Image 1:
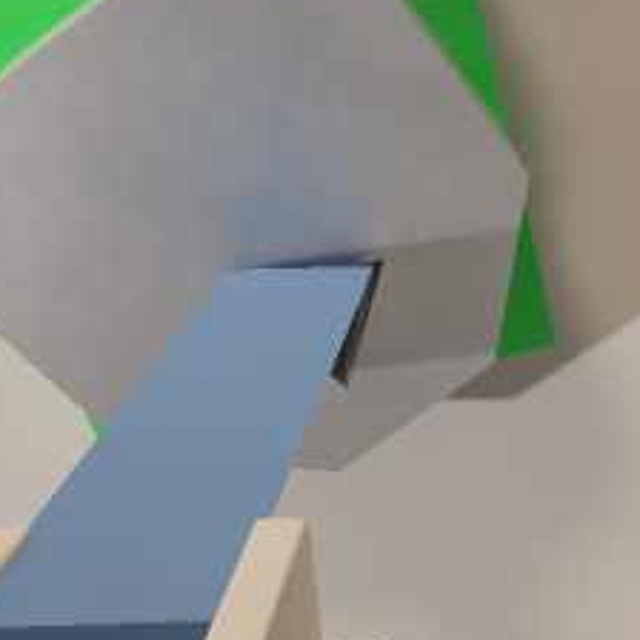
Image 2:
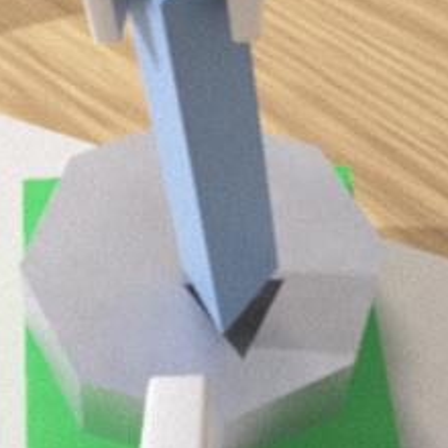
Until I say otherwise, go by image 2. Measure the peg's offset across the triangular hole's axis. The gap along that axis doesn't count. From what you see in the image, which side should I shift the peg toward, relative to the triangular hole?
The right

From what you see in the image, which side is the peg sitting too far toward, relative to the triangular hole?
The left

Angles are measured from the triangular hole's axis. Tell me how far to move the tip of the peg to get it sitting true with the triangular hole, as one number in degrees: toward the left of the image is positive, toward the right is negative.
9.7°

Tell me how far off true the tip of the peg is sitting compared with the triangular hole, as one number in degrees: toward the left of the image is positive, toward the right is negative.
-9.7°

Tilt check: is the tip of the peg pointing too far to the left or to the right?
right

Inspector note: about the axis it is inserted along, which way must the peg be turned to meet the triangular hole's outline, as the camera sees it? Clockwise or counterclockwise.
counterclockwise

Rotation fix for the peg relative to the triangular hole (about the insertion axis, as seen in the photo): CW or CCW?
CCW

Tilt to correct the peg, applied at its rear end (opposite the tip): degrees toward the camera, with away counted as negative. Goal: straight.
5.1°

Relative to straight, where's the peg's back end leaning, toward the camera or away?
It's leaning away from the camera.

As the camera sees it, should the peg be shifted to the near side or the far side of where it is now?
the near side

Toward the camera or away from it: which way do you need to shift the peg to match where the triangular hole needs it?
Toward
